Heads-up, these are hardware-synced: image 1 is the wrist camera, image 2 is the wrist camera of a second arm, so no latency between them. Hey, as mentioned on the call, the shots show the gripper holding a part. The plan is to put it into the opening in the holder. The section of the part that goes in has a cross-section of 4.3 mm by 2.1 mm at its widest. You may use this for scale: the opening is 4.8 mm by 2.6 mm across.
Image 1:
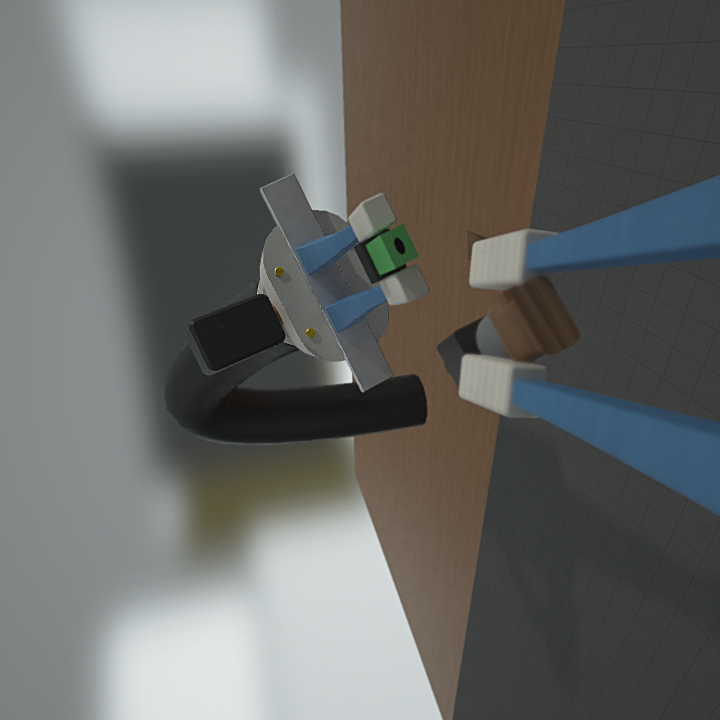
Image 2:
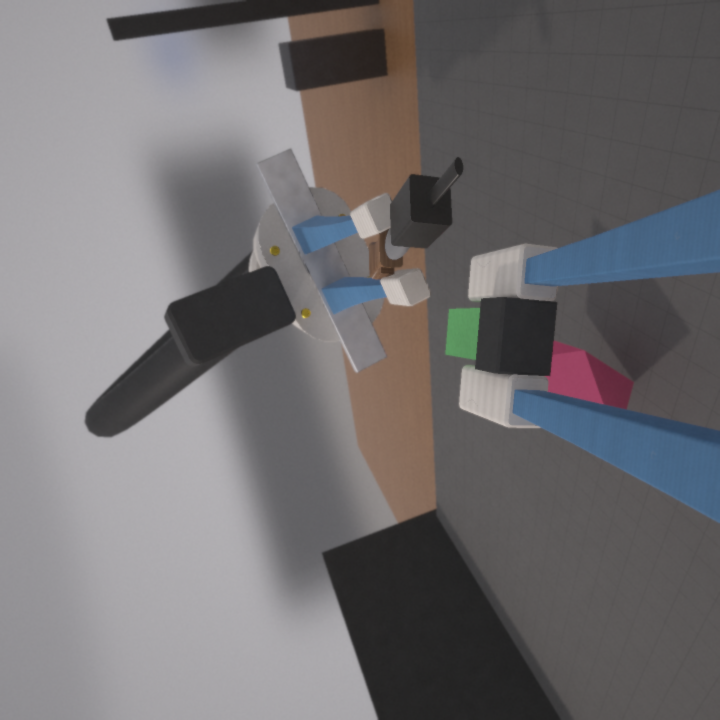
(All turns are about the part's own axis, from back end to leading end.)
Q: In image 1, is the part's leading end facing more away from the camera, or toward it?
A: away
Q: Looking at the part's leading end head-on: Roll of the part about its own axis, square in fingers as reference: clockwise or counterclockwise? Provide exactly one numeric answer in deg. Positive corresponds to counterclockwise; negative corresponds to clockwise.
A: -30
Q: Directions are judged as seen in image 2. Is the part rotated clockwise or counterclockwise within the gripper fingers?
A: clockwise
